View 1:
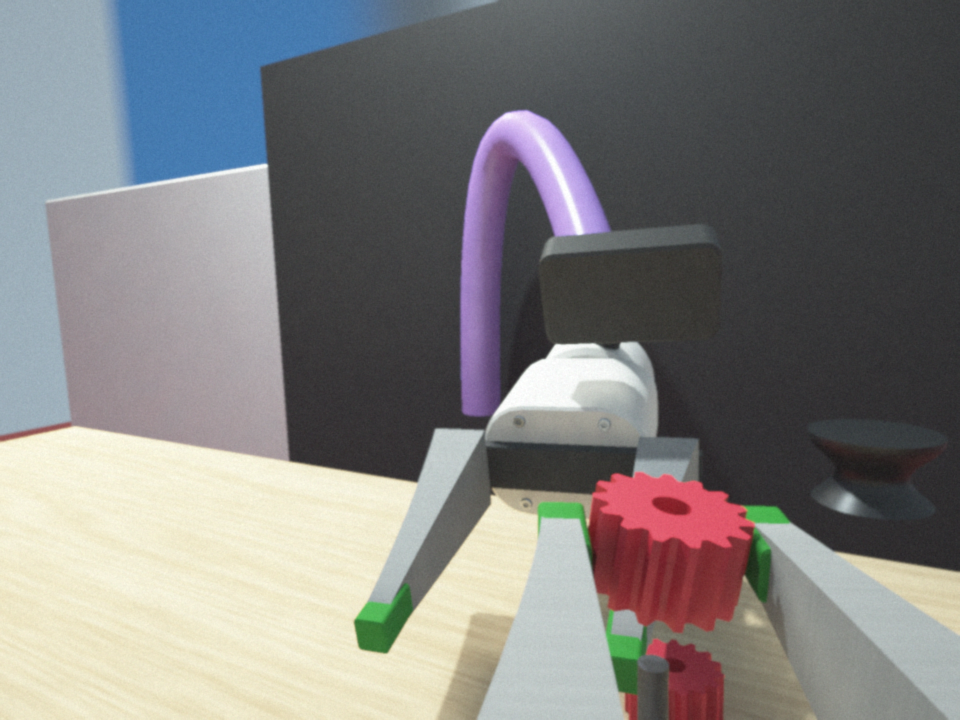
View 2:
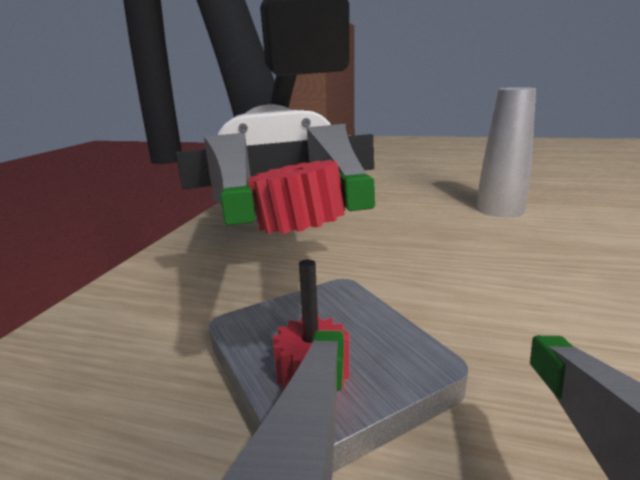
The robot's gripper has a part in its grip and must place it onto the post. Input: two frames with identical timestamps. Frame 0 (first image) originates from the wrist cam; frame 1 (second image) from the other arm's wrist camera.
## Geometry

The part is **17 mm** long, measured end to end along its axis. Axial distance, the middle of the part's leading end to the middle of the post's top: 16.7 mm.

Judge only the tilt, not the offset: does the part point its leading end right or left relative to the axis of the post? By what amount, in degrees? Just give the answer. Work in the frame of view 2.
8° right
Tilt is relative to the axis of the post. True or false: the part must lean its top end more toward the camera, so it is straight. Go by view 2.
True
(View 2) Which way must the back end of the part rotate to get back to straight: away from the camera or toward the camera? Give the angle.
Toward the camera, 6°
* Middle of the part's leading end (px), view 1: (657, 582)
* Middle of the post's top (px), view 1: (652, 663)
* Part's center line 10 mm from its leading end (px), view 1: (665, 537)
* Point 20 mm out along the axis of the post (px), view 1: (653, 568)
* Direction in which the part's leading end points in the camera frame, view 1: [-0.09, 0.96, 0.26]
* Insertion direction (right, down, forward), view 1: [0.03, 0.99, 0.13]
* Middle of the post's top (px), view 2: (307, 262)
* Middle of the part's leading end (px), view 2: (302, 219)
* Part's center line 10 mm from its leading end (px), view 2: (296, 190)
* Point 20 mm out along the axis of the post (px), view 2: (304, 209)
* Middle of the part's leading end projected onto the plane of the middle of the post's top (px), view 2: (304, 263)
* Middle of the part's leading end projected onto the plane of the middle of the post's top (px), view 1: (656, 661)
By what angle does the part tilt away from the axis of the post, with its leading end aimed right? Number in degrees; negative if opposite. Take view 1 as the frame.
-9
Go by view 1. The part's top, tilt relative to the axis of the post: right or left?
Right
